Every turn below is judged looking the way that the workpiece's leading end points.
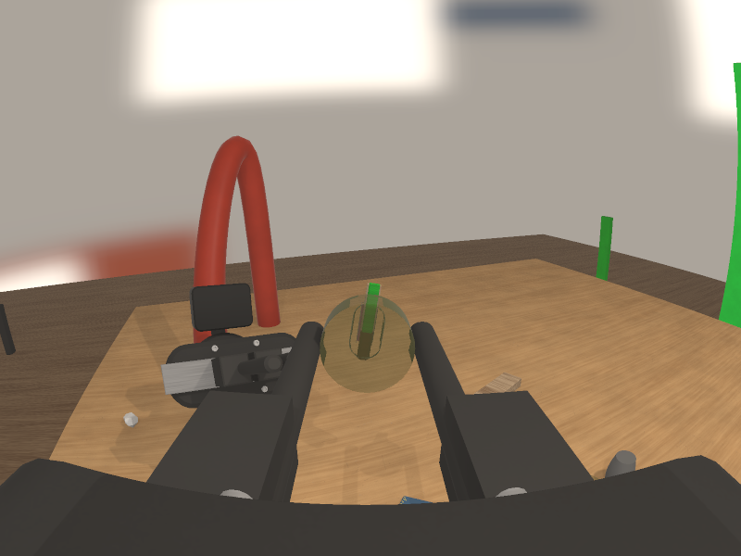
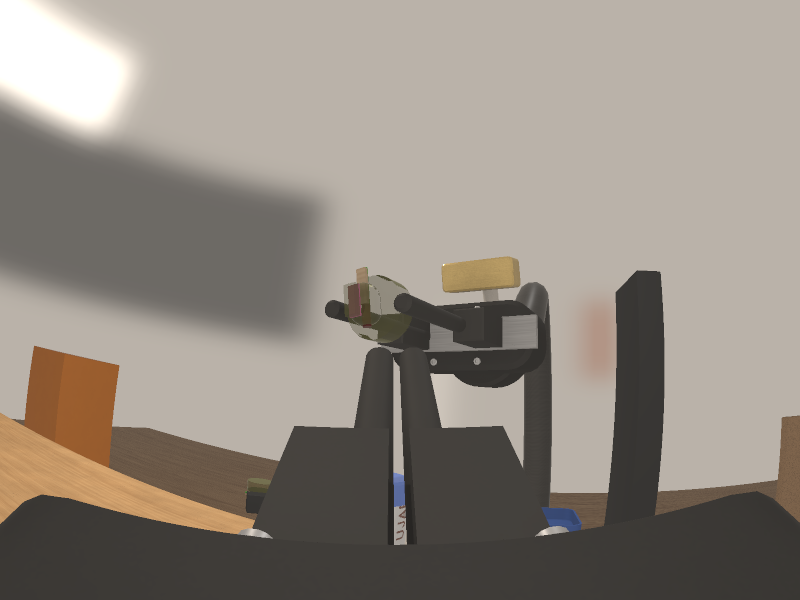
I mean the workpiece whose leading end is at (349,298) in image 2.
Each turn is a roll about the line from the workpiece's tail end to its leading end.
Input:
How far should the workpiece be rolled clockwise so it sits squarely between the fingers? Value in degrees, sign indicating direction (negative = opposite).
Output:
-8.3
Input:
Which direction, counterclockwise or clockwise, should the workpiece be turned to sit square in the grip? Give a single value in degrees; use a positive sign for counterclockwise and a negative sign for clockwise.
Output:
8.3
